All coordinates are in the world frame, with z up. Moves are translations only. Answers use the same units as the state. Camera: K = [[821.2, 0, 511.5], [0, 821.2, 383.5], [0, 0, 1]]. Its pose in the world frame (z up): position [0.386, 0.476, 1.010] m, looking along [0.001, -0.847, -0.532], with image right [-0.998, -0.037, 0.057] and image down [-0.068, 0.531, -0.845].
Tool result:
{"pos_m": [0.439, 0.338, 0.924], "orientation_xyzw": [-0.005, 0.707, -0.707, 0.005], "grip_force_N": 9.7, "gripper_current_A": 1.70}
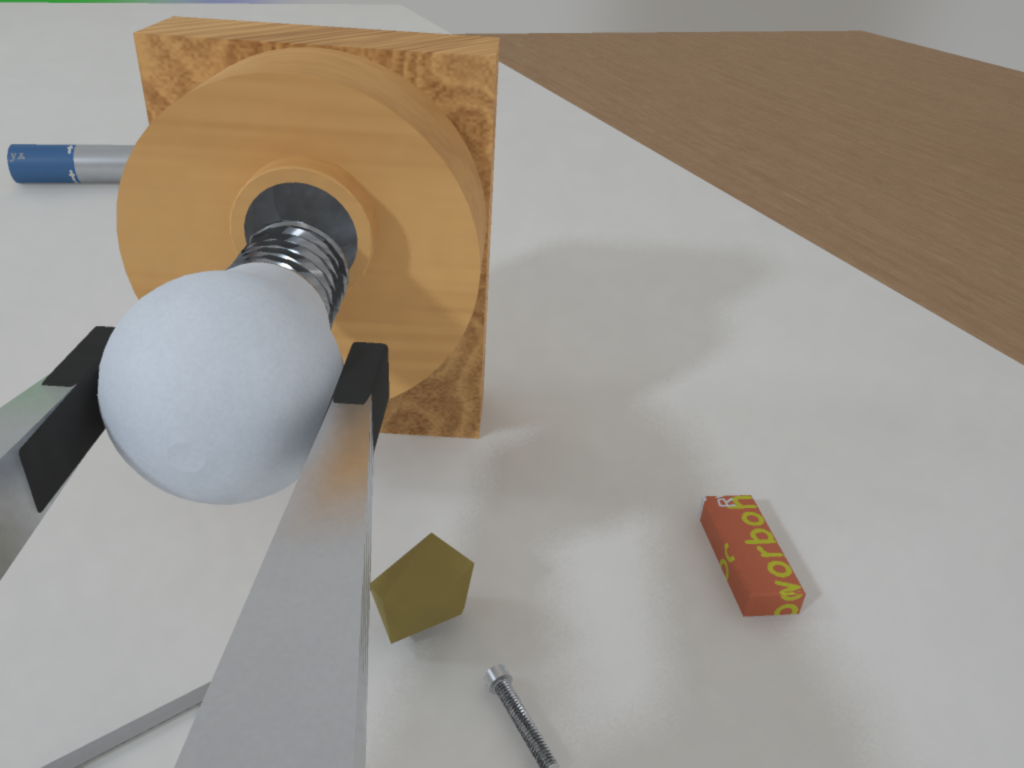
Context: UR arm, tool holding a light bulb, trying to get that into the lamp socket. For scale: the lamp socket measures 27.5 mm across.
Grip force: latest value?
9.7 N
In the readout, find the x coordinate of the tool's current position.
0.439
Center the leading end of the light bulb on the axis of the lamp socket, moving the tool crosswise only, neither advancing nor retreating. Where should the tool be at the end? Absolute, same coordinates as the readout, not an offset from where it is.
[0.439, 0.338, 0.930]
